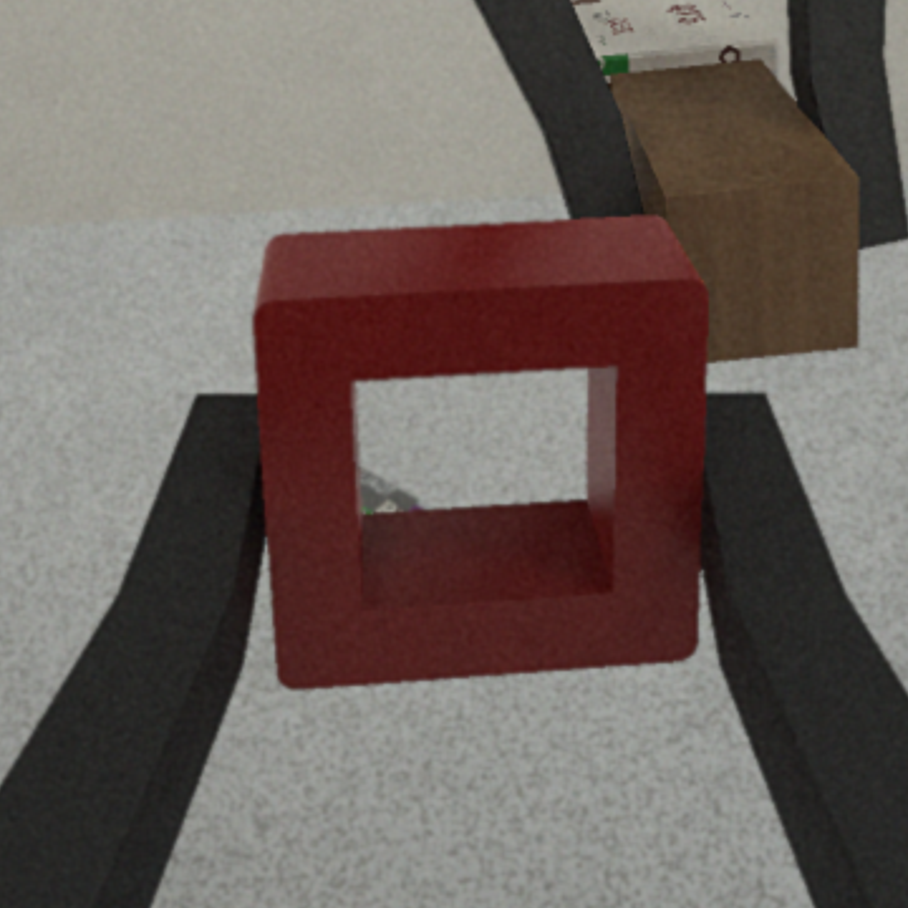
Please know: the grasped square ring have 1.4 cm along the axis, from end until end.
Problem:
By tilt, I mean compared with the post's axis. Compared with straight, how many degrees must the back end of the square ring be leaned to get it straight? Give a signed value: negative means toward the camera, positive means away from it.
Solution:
+2°
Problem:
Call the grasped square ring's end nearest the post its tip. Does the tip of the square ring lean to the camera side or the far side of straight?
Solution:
It leans to the far side, by 2°.
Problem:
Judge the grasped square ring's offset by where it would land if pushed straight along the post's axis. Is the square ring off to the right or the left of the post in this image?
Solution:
The left
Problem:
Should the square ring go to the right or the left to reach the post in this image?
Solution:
The right
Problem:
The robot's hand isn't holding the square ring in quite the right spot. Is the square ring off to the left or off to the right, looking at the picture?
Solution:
It's off to the left.
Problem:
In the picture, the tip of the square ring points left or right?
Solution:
left
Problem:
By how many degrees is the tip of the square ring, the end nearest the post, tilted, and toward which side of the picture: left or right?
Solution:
3° to the left
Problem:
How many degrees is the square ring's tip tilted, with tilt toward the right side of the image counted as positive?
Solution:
-3°
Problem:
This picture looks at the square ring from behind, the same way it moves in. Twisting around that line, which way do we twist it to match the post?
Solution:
Counterclockwise.
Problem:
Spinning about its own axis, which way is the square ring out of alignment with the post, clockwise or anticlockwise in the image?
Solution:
It's out clockwise.
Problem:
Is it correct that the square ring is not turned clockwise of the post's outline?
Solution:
No
